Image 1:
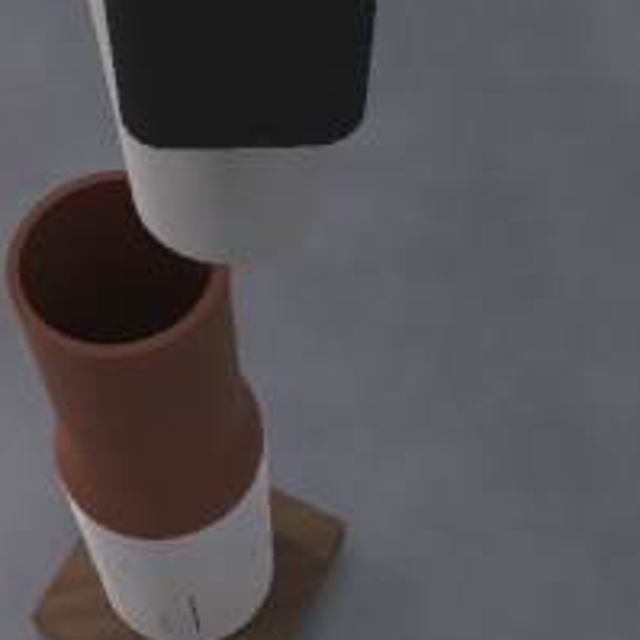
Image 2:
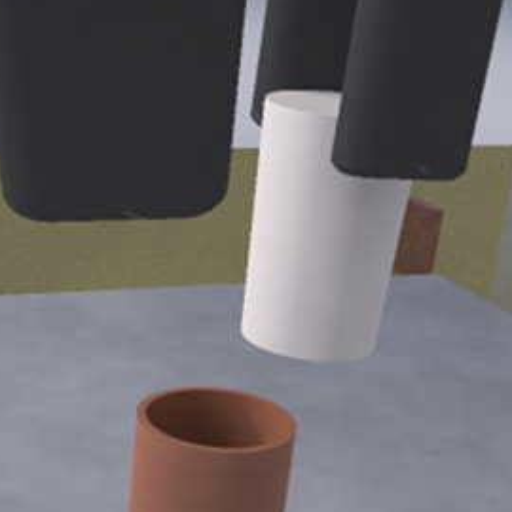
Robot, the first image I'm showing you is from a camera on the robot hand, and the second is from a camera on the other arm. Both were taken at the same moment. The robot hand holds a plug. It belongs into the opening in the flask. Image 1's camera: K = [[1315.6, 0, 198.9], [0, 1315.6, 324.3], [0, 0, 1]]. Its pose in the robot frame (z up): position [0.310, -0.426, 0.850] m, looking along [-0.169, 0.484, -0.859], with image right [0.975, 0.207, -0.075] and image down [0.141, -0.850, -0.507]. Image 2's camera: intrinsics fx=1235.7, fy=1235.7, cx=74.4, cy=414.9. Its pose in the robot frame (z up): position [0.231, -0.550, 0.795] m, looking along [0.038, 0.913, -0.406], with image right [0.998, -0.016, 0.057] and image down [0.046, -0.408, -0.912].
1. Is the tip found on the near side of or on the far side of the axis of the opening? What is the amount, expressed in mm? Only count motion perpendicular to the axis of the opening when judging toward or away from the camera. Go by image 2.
7.1 mm to the far side

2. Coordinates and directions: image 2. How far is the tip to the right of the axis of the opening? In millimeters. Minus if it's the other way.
+15.2

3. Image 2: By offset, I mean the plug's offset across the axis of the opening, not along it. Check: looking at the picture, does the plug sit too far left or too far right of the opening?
Too far right

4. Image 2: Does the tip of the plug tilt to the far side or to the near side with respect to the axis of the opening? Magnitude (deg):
0°
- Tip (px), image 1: [231, 181]
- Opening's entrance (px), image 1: [116, 259]
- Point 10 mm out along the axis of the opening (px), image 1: [106, 217]
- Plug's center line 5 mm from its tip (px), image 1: [229, 157]
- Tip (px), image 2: [307, 337]
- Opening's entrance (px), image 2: [216, 417]
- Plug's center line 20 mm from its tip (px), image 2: [323, 235]
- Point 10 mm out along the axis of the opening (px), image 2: [221, 369]
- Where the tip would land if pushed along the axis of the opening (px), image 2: [296, 413]
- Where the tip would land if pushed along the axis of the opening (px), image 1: [237, 250]
